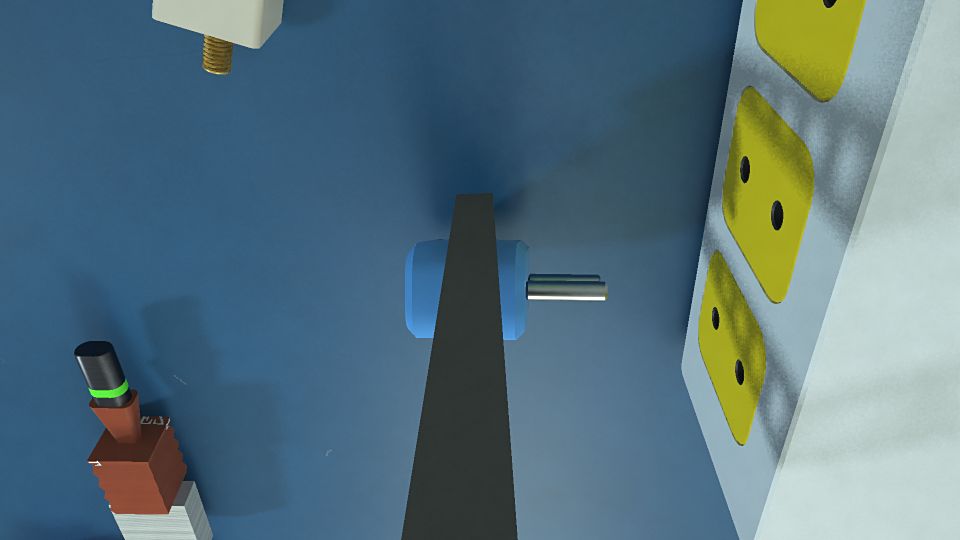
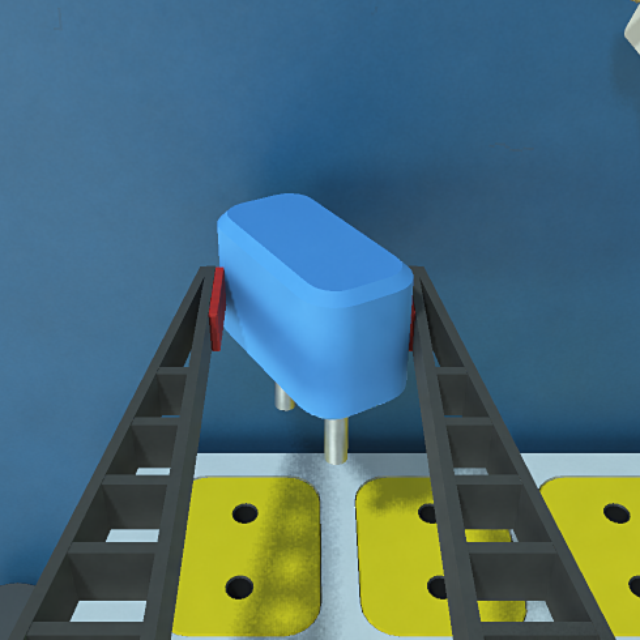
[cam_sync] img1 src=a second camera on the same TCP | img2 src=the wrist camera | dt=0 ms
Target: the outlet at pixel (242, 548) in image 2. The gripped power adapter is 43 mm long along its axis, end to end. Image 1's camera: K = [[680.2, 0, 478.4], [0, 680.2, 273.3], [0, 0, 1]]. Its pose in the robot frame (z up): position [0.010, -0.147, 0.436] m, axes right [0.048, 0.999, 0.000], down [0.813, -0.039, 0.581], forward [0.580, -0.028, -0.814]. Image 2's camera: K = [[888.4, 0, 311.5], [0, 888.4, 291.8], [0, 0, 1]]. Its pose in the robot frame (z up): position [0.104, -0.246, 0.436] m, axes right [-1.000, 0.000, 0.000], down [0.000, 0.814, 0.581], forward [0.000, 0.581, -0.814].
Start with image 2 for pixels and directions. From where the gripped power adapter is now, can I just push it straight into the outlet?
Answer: Not yet. Swing the gripped power adapter's back end 5° toward the camera, pivoting on its tip. Roll it 31° clockwise, as seen from its back end. Shift the gripped power adapter 14 mm left and 4 mm toward the camera. Then slide it straight in.
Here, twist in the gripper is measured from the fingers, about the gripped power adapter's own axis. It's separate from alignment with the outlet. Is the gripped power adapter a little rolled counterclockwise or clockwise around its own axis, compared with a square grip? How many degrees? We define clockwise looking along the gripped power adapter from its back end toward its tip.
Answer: 31° counterclockwise
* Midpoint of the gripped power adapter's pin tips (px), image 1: [603, 287]
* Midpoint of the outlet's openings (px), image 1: [726, 344]
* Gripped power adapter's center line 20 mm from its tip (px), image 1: [516, 285]
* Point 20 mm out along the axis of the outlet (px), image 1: [641, 347]
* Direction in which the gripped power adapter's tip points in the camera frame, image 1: [1.00, 0.01, -0.10]
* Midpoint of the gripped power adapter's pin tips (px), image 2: [309, 431]
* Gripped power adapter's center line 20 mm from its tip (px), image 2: [309, 346]
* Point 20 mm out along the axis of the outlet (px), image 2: [237, 483]
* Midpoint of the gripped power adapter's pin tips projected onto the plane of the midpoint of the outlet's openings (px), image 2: [309, 529]
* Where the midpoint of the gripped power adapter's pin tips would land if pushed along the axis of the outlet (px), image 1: [730, 282]
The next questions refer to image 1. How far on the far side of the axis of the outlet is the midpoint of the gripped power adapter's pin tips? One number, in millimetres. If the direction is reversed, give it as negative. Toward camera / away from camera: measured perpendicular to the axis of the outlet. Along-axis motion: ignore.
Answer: -5
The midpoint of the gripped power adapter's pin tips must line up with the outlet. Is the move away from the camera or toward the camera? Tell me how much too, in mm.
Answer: 5 mm away
